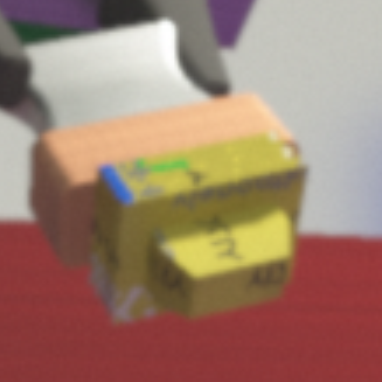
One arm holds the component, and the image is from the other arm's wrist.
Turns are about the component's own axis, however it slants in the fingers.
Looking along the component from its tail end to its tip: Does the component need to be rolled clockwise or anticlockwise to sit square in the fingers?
Anticlockwise
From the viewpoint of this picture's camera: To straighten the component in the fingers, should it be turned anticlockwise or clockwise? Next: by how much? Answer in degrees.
Clockwise, 19 deg
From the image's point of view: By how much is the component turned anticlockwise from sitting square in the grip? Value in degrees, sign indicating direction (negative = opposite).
19
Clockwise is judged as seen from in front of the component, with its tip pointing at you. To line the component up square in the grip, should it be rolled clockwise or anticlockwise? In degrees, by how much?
Clockwise, 19 deg
